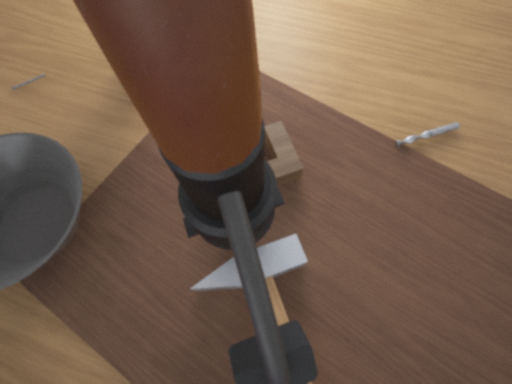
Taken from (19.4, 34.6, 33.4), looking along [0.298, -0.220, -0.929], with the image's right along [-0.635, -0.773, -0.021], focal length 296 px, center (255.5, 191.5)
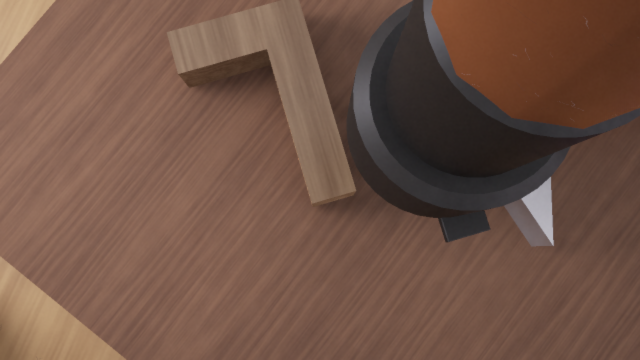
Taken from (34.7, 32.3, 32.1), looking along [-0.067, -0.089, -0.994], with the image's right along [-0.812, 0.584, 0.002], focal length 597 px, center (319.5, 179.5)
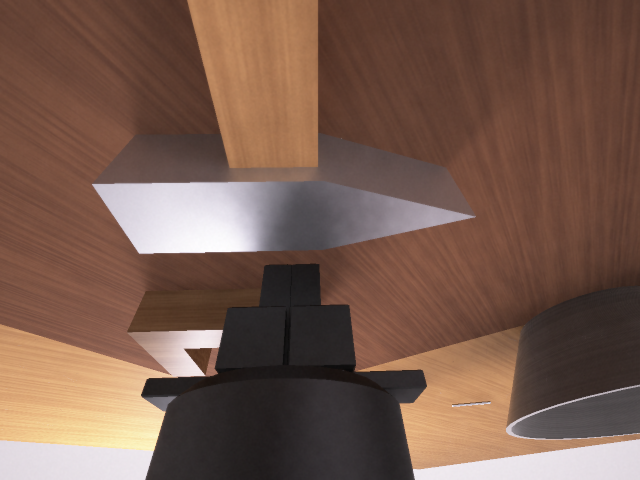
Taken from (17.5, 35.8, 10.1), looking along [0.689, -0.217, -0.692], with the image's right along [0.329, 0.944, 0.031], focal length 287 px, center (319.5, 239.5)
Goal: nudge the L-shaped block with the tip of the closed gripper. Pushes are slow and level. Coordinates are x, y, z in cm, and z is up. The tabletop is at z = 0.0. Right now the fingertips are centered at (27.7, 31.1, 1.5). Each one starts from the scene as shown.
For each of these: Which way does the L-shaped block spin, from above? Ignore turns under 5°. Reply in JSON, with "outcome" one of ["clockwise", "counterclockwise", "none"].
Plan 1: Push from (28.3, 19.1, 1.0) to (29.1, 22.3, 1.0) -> {"outcome": "clockwise"}
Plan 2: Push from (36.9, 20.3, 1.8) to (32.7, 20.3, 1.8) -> {"outcome": "clockwise"}
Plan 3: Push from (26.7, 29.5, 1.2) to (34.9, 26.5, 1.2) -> {"outcome": "clockwise"}
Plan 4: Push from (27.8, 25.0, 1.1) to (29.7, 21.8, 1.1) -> {"outcome": "counterclockwise"}
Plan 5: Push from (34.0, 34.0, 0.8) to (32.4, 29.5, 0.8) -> {"outcome": "none"}
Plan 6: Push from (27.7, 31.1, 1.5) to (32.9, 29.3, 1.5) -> {"outcome": "clockwise"}
